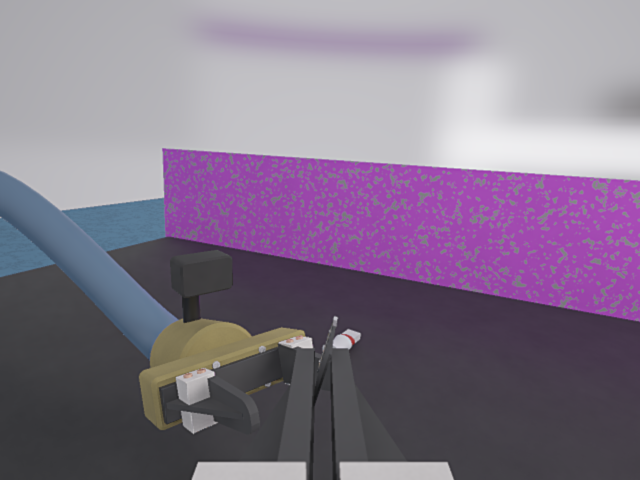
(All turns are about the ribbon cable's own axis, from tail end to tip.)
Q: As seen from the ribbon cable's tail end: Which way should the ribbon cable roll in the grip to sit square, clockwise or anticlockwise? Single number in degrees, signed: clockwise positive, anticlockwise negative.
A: -18
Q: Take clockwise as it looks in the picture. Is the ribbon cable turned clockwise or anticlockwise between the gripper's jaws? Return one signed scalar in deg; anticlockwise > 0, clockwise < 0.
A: -18
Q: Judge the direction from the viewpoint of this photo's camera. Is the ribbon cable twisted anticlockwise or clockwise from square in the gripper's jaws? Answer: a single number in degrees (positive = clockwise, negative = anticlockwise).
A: 18
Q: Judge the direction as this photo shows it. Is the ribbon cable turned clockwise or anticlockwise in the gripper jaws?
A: Clockwise
